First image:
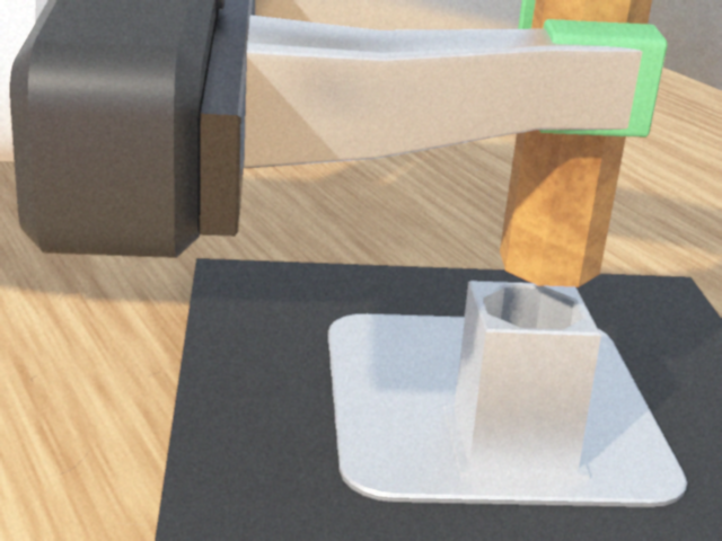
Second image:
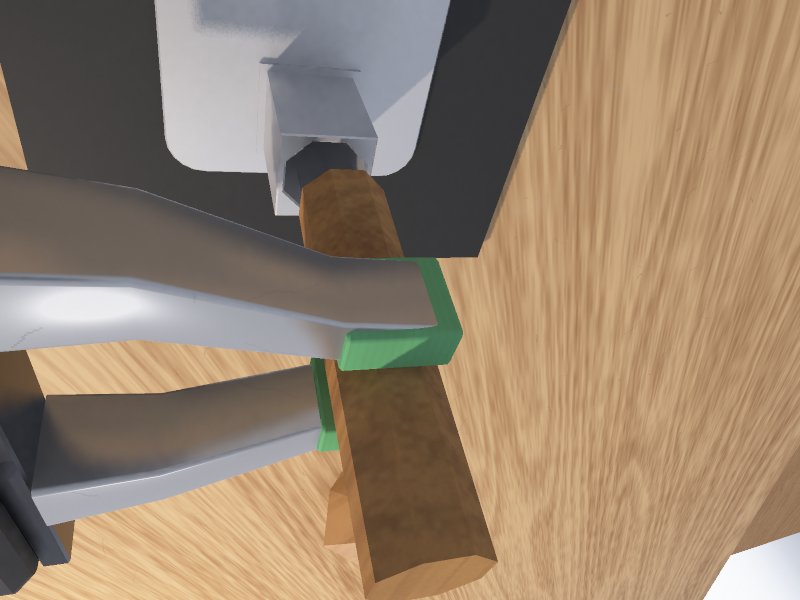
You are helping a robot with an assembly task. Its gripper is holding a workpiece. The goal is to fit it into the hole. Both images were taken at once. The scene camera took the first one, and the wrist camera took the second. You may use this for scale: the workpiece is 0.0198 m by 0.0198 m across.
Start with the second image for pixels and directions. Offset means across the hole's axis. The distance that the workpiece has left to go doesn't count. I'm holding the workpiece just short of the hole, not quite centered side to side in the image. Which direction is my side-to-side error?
Rightward.

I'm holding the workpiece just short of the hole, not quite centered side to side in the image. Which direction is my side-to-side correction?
Leftward.

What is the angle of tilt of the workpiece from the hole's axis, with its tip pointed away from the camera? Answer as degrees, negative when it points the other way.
-5

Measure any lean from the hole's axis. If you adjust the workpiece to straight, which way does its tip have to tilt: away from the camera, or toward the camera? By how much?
Away from the camera, 5 degrees

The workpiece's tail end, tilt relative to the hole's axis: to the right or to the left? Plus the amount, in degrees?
Left, 2 degrees

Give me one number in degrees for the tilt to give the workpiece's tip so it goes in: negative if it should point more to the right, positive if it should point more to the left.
+2°
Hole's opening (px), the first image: [532, 306]
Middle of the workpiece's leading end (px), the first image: [549, 262]
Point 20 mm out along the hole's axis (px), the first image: [544, 218]
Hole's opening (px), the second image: [325, 178]
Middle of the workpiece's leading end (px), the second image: [341, 202]
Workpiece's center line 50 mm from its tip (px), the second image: [382, 375]
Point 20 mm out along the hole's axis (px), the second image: [339, 227]
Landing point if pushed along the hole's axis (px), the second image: [334, 178]
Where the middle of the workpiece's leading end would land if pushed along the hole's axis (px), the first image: [542, 306]
